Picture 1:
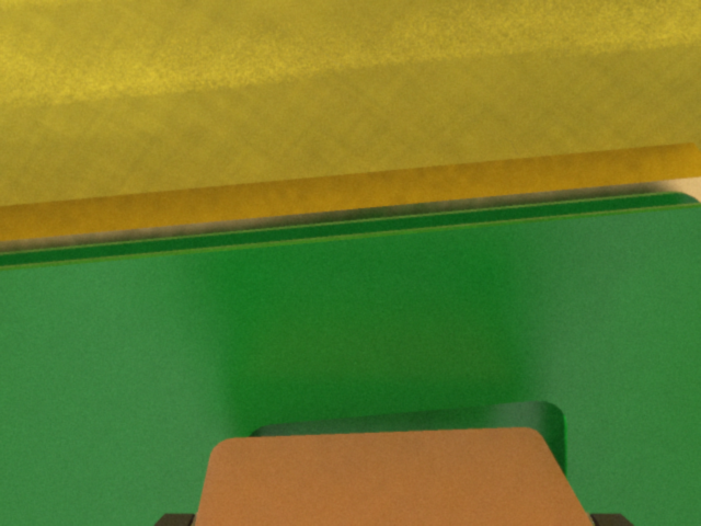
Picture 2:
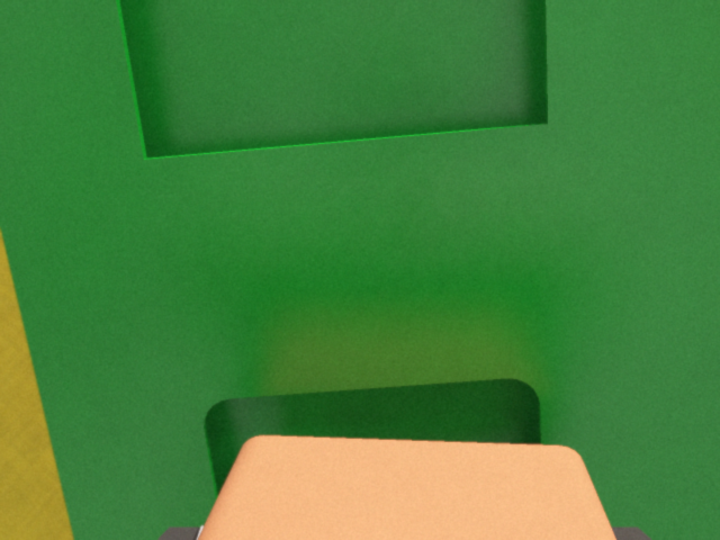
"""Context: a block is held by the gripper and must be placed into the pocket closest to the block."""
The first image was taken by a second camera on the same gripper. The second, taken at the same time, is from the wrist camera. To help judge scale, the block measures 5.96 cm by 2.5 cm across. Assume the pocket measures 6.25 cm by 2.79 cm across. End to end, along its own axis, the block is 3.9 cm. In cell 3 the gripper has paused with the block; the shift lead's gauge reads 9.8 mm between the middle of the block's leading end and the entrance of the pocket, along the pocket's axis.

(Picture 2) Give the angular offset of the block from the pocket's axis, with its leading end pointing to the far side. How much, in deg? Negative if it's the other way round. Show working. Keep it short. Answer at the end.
If it were straight, the block would be seen about 34° from end-on
It's seen about 32° from end-on
Its rear end leans 34 - 32 = 2° to the near side, so its leading end points to the far side
=> +2
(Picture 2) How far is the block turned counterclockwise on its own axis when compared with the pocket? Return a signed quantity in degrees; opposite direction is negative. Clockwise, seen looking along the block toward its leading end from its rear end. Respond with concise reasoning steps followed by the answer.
Across its leading end, its midline runs from (245, 496) to (576, 509)
Matched to the pocket, that would run from (246, 509) to (576, 496)
So it's rolled about 5° clockwise
=> -5
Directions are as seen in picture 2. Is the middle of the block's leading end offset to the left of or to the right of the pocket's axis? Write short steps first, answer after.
Leading end at (408, 503), pocket at (374, 456)
Gap along the axis ≈ 9.8 mm
Pushed straight in, it lands at (406, 473)
Its miss has a component of 32.3 px right
Scale that way ≈ 5.3 px/mm
Offset = 32.3 / 5.3 = 6.1 mm
=> right
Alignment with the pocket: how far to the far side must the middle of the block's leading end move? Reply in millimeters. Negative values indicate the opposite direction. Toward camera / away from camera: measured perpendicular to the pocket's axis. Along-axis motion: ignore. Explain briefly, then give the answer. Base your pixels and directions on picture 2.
Picture 2: leading end at (408, 503), pocket at (374, 456)
Picture 1: leading end at (379, 490), pocket at (408, 475)
Let g be the gap along the axis, d the offset away from picture 2's camera, and s the offset to the right in picture 2
s ≈ 6.1 mm
In picture 2 it looks 7.9 mm out along the axis: 0.51 g + 0.86 d - 0.04 s = 7.9
In picture 1 it looks 1.8 mm out along the axis: 0.56 g - 0.82 d - 0.1 s = 1.8
Solving: g = 9.7 mm, d = 3.7 mm
=> -3.7
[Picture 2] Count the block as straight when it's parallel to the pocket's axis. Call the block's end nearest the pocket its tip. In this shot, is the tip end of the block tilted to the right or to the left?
It's tilted to the right.
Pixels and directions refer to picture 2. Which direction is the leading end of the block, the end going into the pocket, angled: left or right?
right
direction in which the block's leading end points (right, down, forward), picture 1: [-0.07, -0.33, 0.94]
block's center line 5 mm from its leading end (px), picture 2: (408, 519)
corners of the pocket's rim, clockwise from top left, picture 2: (199, 400), (539, 376), (542, 509), (220, 530)
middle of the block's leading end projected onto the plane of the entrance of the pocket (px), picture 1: (376, 460)
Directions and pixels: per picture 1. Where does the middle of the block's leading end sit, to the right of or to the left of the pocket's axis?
left
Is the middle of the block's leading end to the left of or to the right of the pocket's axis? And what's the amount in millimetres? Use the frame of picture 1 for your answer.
left, 5.8 mm
